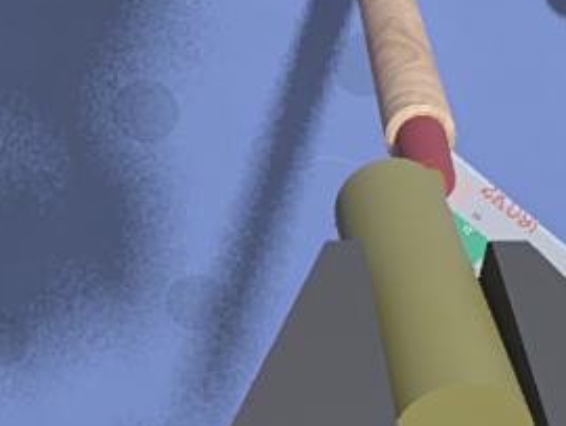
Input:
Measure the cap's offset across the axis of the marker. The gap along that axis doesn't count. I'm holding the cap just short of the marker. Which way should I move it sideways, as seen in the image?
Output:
Right.
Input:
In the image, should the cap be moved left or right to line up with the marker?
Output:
Right
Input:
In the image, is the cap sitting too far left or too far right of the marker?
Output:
Left
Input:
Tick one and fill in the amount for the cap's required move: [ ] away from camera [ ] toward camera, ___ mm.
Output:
Away from camera, 9.2 mm
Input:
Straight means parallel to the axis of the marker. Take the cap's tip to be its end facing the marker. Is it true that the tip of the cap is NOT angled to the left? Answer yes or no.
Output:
no
